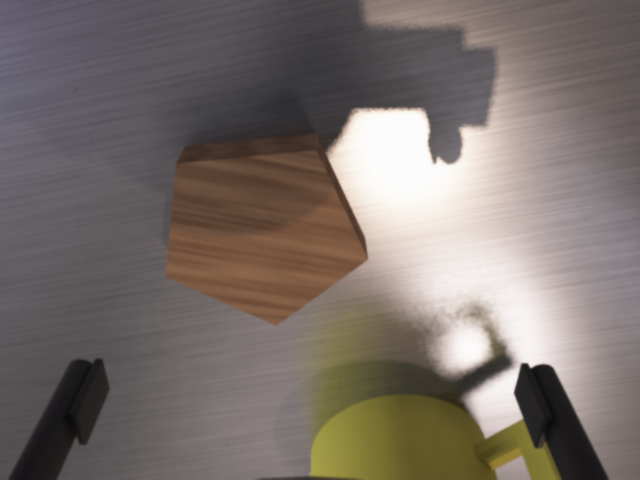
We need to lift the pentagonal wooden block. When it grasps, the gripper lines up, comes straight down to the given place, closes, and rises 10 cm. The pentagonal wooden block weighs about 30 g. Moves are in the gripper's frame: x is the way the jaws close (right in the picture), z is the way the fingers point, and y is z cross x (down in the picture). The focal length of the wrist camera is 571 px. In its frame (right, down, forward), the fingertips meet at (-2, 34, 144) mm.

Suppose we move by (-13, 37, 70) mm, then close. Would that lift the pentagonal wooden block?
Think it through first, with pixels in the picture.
Open fingertips: (148, 314) and (412, 316)
Their height above the table: 5 mm
Way in: clear.
The fingers overlap it by 9 mm from their tips.
They only catch its edge, so the first finger pushes it aside.
Answer: No.

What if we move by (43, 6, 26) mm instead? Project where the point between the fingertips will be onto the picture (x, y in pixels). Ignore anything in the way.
(457, 329)

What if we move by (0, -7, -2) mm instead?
(312, 362)

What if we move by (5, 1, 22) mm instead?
(330, 322)

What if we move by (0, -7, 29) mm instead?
(313, 286)

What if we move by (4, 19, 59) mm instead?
(324, 294)

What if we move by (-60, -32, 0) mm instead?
(41, 267)

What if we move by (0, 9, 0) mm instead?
(312, 399)

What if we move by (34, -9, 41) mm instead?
(425, 257)
